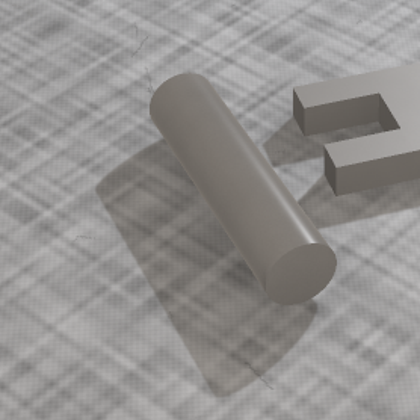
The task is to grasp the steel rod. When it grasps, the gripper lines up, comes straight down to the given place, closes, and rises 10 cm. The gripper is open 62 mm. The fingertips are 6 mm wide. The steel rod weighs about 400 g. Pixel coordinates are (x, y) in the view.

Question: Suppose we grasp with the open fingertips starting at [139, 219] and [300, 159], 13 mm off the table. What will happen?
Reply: It's held firmly, and lifts cleanly.
